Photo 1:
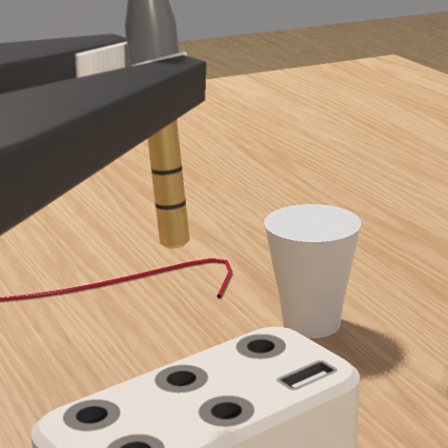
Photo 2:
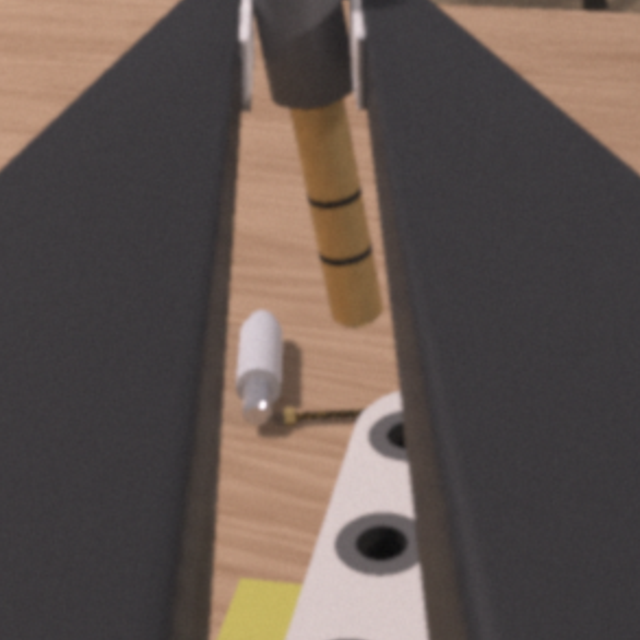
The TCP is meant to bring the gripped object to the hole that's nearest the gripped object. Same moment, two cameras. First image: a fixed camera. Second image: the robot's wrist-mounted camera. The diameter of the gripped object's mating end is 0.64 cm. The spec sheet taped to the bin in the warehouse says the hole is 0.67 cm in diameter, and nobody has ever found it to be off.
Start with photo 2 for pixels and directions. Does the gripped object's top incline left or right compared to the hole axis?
left
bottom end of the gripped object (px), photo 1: [175, 244]
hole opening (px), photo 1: [181, 378]
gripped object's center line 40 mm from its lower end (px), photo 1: [154, 56]
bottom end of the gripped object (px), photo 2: [358, 317]
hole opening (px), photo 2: [381, 543]
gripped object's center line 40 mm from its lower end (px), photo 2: [298, 7]
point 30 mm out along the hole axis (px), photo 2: [360, 339]
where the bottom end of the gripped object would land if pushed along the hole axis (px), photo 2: [381, 543]
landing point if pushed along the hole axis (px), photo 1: [181, 378]

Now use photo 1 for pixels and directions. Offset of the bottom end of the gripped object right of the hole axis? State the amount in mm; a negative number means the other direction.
0.0
